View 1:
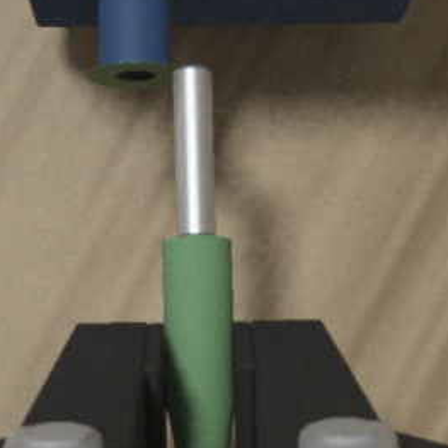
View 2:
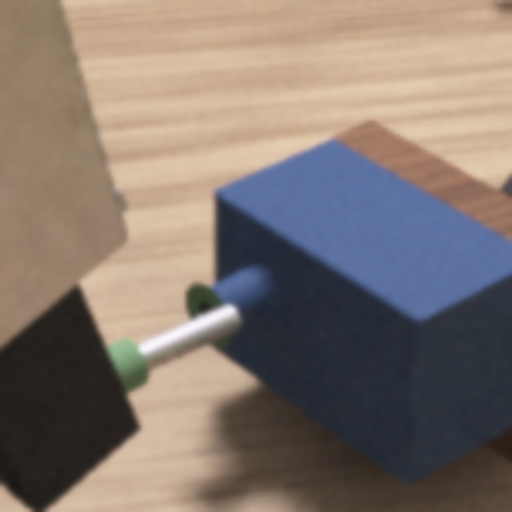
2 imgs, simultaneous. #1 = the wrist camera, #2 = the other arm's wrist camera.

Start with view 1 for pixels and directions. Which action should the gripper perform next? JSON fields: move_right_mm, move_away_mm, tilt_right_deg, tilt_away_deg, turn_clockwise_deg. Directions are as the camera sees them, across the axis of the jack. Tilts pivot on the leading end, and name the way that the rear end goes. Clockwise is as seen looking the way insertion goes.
{"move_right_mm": -5.8, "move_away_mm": 3.0, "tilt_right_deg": 0, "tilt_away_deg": 2, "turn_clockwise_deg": 0}
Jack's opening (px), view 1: [135, 75]
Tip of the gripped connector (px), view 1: [192, 68]
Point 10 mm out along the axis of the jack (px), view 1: [137, 170]
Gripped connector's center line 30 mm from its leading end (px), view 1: [199, 360]
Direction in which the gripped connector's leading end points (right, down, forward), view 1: [-0.03, -0.99, 0.10]
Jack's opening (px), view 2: [208, 315]
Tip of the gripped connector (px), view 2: [234, 317]
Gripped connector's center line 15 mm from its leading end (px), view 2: [150, 355]
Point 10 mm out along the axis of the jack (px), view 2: [153, 342]
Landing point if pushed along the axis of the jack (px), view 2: [235, 316]
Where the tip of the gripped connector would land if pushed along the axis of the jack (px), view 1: [192, 66]
